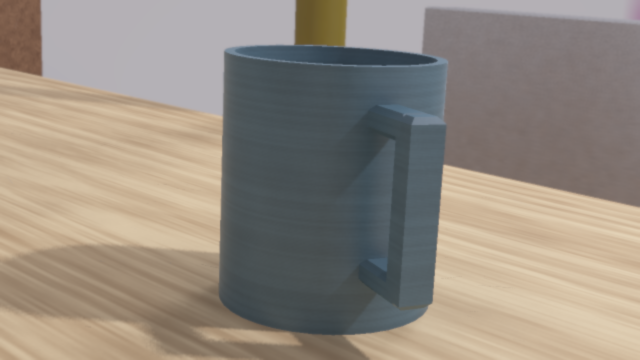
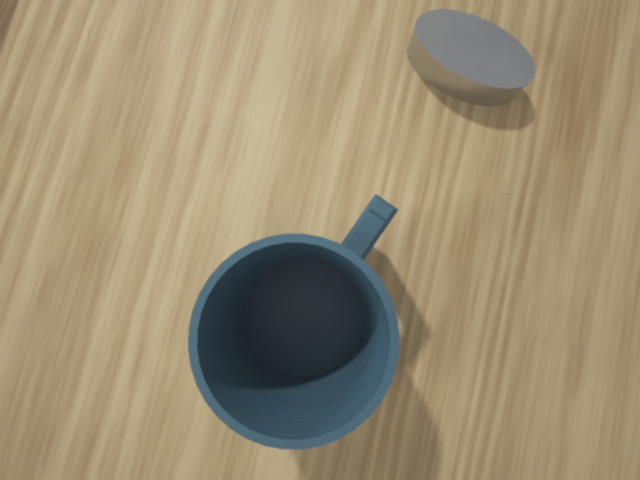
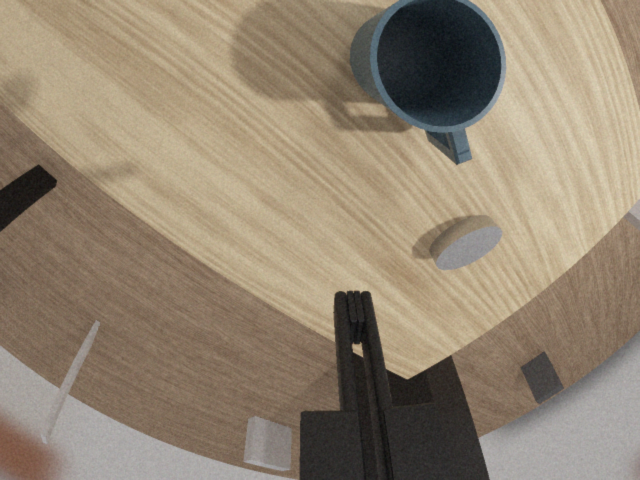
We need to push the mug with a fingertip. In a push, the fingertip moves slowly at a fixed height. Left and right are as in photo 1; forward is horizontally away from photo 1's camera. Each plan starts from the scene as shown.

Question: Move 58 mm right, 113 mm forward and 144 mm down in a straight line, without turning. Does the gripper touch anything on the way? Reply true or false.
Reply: true

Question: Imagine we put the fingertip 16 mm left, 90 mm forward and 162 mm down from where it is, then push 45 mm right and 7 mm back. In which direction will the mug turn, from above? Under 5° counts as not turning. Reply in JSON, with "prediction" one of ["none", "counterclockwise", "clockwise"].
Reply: {"prediction": "none"}

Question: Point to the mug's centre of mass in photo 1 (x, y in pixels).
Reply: (335, 199)
